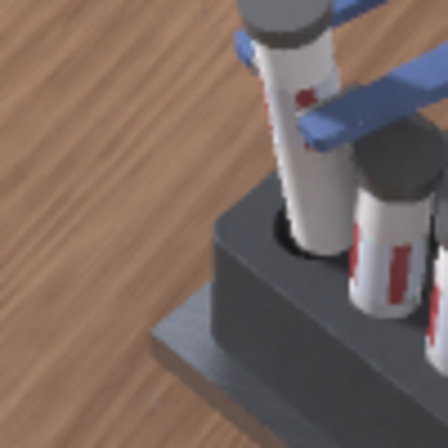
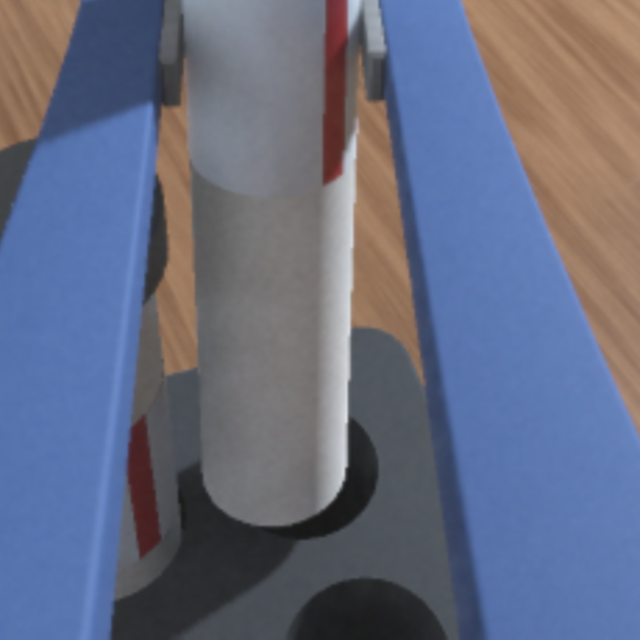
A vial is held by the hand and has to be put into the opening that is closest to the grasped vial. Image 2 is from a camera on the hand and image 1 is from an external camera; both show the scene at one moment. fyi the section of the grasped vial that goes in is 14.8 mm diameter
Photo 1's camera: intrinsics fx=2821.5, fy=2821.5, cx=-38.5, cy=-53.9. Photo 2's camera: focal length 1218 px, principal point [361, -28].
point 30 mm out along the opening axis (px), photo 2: [303, 280]
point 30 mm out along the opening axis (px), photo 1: [316, 140]
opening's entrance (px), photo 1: [310, 228]
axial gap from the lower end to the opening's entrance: 2.7 mm
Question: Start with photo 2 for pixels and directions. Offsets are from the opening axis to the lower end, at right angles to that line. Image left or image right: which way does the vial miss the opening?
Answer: Image left
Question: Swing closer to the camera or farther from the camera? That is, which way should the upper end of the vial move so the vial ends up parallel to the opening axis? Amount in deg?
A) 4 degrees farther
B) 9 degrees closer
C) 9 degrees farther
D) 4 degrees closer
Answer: B
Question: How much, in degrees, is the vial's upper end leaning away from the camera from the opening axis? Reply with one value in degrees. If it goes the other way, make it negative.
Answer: 9
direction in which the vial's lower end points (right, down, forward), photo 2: [-0.03, 0.90, 0.44]
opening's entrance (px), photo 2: [303, 467]
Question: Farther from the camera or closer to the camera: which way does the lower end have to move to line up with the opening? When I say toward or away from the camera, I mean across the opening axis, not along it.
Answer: farther
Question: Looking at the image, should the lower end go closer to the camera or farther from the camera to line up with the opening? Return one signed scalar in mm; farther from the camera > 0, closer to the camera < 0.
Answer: 2.1
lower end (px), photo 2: [274, 472]
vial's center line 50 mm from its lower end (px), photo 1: [302, 91]
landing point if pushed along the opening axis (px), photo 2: [274, 487]
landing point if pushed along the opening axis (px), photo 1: [327, 234]
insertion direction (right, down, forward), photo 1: [0.05, 0.67, 0.74]
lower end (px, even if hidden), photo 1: [327, 226]
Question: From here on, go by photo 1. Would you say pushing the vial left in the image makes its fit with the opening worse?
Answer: No
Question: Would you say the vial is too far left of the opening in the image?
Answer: No
